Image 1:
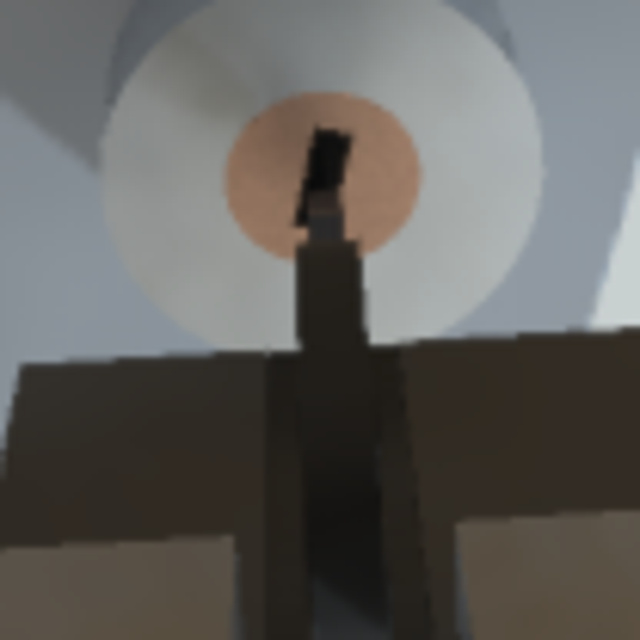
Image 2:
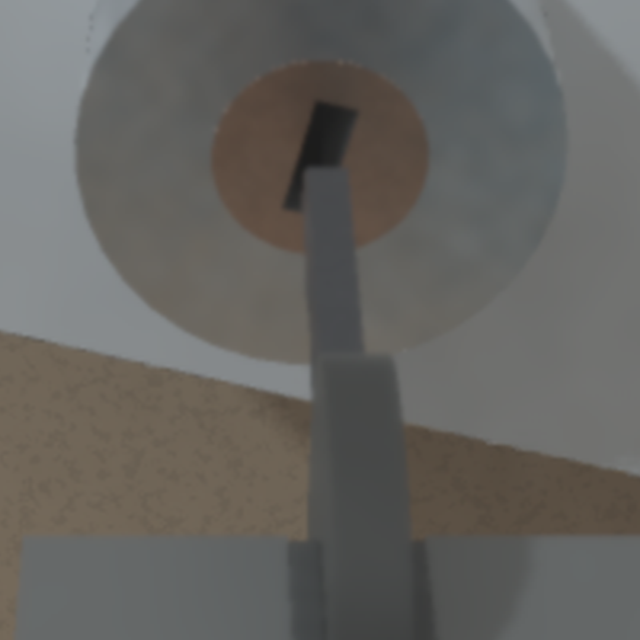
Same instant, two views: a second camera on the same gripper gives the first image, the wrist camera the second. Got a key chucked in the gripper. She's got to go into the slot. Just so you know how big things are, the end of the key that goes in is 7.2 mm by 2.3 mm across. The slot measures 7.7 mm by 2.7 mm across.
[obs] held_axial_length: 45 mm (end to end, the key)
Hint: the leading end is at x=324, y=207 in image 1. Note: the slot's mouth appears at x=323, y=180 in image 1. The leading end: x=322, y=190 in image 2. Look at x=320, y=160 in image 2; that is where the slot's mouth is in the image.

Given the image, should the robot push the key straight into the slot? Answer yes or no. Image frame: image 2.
No. Swing the key's back end 6 degrees closer to the camera, pivoting on its leading end. Roll it 14 degrees clockwise, as seen from its back end. Then guide it straight in.
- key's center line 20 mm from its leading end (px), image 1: x=332, y=343
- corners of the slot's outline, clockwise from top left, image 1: x=313, y=126, x=354, y=132, x=331, y=232, x=292, y=226
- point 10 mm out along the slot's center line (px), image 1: x=331, y=253
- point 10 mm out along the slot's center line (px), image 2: x=323, y=243
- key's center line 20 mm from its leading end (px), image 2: x=339, y=409
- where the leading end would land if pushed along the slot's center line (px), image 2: x=321, y=160
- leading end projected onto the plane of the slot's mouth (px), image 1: x=321, y=180

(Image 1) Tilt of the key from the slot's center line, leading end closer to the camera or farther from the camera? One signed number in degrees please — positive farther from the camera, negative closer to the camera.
6

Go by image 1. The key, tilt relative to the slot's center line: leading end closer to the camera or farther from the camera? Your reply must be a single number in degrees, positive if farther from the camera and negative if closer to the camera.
6
